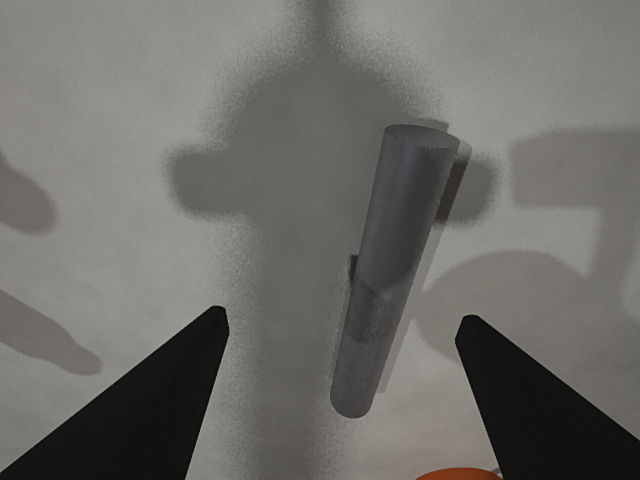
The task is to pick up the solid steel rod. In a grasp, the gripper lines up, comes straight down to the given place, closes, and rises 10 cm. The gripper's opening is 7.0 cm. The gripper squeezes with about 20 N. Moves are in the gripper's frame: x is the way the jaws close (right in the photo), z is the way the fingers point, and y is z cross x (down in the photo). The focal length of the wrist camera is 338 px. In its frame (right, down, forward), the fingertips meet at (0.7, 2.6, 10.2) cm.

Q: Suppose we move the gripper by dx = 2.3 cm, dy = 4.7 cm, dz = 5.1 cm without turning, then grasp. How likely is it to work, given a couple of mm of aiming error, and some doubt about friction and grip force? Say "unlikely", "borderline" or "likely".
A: unlikely
